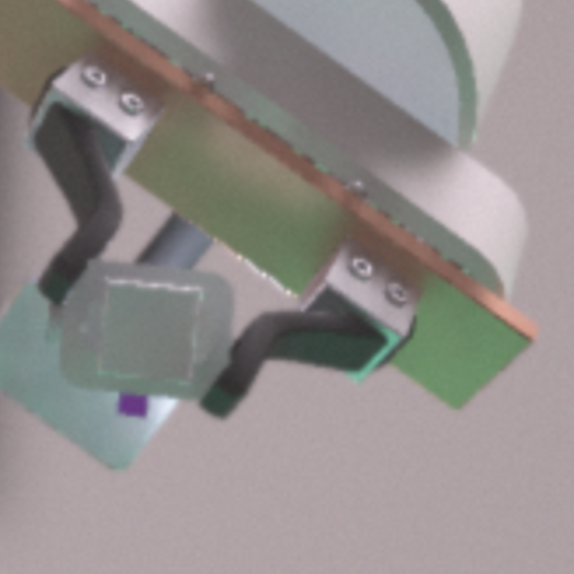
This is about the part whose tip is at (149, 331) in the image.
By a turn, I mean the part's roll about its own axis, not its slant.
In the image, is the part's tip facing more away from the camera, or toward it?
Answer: Toward

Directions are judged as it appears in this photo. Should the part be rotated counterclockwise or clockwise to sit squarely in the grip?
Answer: Clockwise

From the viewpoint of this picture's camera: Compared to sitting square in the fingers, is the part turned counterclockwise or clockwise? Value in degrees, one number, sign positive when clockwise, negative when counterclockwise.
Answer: -29
